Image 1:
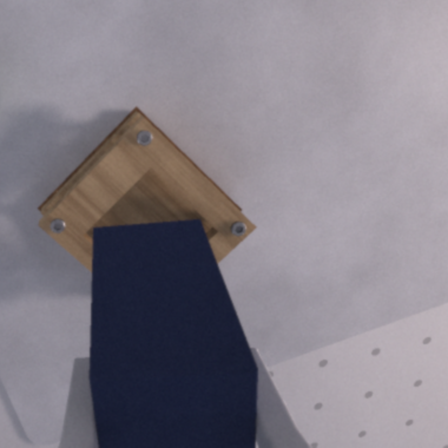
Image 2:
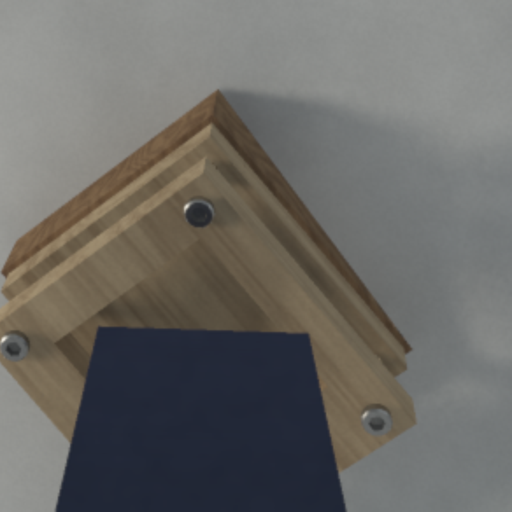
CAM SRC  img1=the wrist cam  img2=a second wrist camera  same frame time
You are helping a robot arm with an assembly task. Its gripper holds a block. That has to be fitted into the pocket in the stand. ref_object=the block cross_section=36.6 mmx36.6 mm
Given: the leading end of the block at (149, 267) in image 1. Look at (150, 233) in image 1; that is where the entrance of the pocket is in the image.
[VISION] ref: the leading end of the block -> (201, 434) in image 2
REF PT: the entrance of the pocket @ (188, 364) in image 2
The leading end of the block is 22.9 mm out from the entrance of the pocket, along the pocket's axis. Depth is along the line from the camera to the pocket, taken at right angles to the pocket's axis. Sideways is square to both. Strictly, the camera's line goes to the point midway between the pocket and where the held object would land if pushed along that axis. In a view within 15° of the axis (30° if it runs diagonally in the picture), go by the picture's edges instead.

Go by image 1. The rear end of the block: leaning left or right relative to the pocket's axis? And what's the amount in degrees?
7 degrees left

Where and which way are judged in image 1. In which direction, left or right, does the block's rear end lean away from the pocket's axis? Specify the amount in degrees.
7 degrees left

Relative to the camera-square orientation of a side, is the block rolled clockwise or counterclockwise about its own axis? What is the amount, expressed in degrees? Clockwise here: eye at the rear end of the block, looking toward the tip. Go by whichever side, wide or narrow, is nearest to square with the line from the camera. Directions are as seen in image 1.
4 degrees clockwise

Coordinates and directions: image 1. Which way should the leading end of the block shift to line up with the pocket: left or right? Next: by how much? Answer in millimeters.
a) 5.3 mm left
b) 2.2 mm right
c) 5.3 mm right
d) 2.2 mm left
c

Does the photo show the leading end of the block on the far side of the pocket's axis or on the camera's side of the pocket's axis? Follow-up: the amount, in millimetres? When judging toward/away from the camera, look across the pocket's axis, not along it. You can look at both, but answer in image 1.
2.2 mm to the far side

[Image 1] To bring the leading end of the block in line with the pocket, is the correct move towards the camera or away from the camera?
Towards

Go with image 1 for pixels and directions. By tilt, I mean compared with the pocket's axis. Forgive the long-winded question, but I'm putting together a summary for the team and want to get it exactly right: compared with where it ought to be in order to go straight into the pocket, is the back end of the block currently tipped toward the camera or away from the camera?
Away

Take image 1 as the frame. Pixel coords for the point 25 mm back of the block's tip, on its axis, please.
(156, 313)

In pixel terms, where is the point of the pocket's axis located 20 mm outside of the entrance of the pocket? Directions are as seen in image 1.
(159, 253)

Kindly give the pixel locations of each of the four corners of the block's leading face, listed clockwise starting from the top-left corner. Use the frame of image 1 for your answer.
(94, 227), (198, 219), (200, 304), (103, 311)

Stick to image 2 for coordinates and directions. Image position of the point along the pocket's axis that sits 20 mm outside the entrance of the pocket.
(177, 438)

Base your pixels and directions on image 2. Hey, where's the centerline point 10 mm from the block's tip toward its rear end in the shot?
(201, 469)

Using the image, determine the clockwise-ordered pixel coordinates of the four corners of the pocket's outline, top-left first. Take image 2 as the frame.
(53, 343), (200, 237), (327, 386), (177, 486)

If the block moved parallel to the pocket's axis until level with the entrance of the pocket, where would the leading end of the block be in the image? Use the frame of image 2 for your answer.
(211, 349)

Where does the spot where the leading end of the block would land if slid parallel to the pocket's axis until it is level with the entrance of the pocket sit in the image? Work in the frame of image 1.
(140, 243)
